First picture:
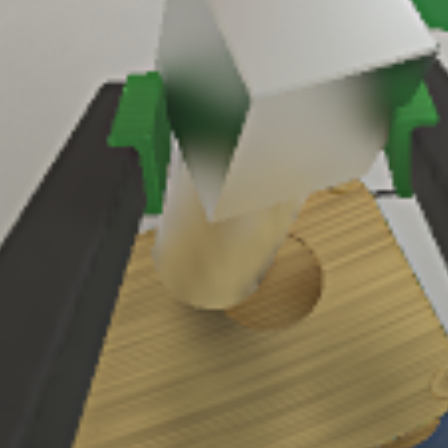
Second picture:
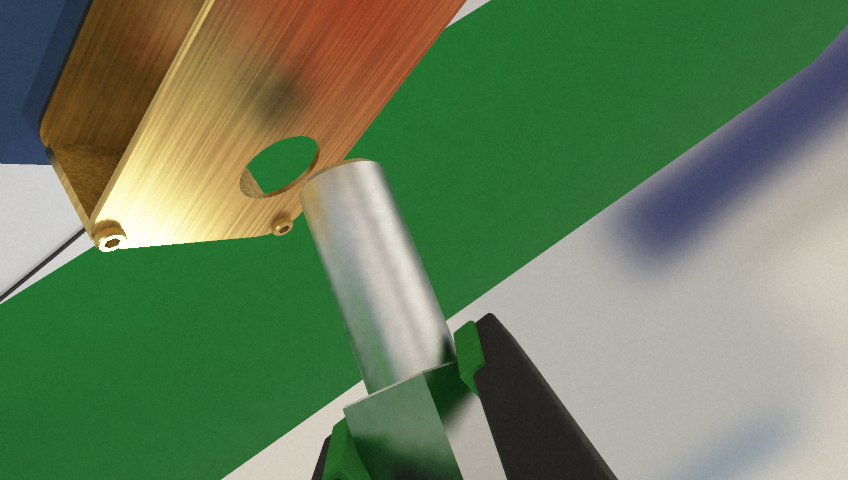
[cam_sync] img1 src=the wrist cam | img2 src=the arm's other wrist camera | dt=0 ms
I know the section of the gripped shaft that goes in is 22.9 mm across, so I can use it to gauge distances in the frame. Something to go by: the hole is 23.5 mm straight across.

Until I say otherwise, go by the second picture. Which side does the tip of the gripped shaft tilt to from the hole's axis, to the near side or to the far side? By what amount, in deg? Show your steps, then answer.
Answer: If it were straight, the gripped shaft would be seen about 63° from end-on
It's seen about 67° from end-on
Its rear end leans 67 - 63 = 4° to the far side, so its tip points to the near side
Answer: near side, 4 degrees

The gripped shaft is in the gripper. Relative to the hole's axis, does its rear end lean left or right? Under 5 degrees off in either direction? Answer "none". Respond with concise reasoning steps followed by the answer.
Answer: Tip at [339, 177]
50 mm back along its center line: [410, 365]
If it were straight, that would be at [455, 338]
The difference has a component of 52.5 px left
At about 4.37 px/mm, that's 52.5 / 4.37 = 12.0 mm
Its rear end leans asin(12.0 / 50) = 14° that way, so its tip points right
Answer: left

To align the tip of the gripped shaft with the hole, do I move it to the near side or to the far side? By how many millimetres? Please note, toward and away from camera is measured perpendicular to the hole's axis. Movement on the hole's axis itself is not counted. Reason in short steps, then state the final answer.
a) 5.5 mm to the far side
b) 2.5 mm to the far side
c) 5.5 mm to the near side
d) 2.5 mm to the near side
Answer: The second picture: tip at [339, 177], hole at [280, 168]
The first picture: tip at [208, 259], hole at [268, 280]
Let g be the gap along the axis, d the offset away from the second picture's camera, and s the offset to the right in the second picture
s ≈ 11.0 mm
In the second picture it looks 9.7 mm out along the axis: 0.86 g + 0.52 d - 0.02 s = 9.7
In the first picture it looks 6.0 mm out along the axis: 0.34 g + 0.87 d + 0.34 s = 6.0
Solving: g = 13.0 mm, d = -2.5 mm
Answer: b
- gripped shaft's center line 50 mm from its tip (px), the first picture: [253, 139]
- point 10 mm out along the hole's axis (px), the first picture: [265, 263]
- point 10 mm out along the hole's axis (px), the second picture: [300, 196]
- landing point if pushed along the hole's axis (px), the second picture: [312, 140]
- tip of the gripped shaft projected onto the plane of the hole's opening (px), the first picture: [215, 281]

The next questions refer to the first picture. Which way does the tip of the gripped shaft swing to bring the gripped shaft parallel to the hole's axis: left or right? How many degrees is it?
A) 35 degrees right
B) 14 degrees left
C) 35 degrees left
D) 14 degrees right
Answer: D
